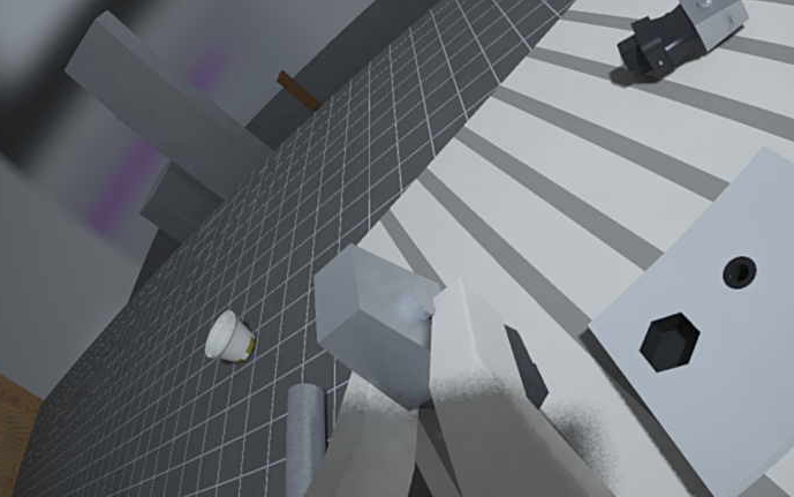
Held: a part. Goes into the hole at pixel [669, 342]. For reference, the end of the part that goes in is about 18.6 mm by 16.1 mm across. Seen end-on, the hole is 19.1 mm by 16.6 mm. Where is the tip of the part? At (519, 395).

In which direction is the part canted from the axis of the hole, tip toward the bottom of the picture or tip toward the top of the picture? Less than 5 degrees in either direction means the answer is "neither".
neither

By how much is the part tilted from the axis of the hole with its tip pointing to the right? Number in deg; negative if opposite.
0

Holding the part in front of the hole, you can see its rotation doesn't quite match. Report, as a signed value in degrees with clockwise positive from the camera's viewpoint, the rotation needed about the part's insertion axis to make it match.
-4 degrees

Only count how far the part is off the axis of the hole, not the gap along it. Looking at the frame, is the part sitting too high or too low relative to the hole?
Too low

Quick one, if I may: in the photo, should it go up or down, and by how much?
Up, 11.6 mm

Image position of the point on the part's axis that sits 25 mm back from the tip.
(458, 363)

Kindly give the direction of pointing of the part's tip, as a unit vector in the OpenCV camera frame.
[0.64, 0.60, 0.49]

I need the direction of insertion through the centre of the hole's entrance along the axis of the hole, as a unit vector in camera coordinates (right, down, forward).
[0.64, 0.60, 0.49]

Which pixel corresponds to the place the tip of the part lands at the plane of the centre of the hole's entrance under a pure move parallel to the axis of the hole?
(568, 419)

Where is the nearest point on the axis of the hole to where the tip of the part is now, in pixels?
(634, 306)

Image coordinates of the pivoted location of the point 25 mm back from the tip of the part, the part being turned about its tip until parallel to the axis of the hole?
(457, 364)
